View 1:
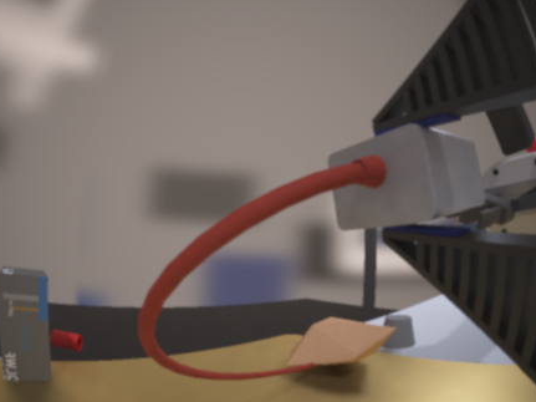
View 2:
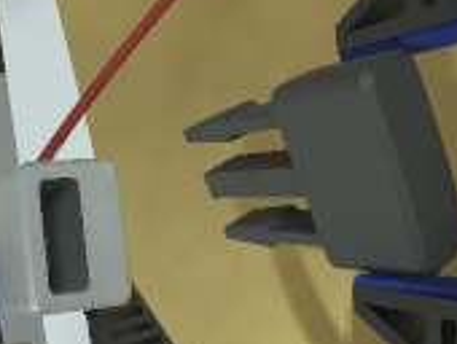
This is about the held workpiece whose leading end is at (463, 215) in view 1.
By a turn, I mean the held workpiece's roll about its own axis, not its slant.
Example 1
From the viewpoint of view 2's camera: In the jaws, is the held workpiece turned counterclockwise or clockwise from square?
counterclockwise
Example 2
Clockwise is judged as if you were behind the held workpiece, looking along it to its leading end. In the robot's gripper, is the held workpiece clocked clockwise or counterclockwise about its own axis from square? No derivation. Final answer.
counterclockwise
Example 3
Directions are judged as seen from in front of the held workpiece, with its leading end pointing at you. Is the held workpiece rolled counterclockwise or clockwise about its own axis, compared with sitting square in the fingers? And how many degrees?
clockwise, 22°
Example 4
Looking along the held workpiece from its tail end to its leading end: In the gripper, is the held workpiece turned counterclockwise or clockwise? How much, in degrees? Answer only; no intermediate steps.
counterclockwise, 22°
